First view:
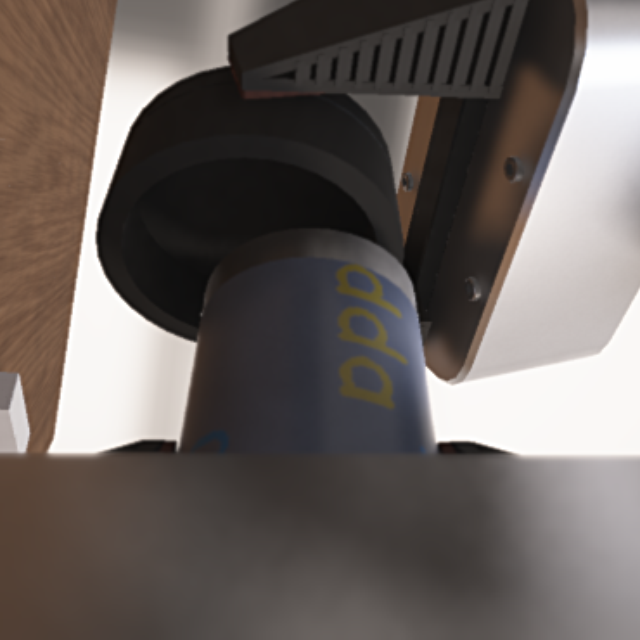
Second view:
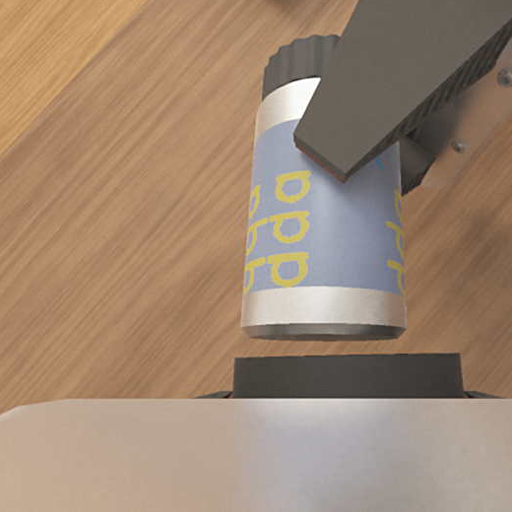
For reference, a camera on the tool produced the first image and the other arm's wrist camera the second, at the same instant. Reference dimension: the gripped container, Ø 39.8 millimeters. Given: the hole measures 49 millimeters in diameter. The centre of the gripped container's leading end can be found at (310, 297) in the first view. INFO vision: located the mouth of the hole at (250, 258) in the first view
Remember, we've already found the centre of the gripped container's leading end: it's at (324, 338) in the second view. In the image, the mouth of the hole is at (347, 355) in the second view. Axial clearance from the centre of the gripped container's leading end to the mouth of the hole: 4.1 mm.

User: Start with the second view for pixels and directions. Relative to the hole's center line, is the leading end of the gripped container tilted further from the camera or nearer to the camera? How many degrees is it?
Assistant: 0.6° nearer
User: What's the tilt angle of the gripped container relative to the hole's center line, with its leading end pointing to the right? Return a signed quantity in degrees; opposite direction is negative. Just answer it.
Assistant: -1.3
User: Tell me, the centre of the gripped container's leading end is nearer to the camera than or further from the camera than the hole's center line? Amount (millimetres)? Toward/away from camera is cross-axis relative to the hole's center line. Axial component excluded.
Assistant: 11.8 mm nearer
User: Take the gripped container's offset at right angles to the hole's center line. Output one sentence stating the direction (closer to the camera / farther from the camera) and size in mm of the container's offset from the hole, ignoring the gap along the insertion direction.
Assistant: The container is 11.8 mm closer to the camera.
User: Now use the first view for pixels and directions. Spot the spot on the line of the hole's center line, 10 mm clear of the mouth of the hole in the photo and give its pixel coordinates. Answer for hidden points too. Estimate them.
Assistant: (247, 298)
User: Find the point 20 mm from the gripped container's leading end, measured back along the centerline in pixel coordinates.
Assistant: (309, 386)
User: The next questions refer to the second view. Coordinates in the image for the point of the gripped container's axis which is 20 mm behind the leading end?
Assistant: (325, 258)
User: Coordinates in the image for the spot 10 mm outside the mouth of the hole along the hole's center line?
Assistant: (346, 317)
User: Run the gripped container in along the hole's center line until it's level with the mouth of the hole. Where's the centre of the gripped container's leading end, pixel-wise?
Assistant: (324, 355)
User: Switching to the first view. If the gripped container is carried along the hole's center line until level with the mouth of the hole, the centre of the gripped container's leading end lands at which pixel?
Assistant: (309, 281)
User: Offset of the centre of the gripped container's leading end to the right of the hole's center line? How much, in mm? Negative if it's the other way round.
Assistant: 11.7
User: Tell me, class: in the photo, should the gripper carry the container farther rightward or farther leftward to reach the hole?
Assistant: It should carry it farther leftward.
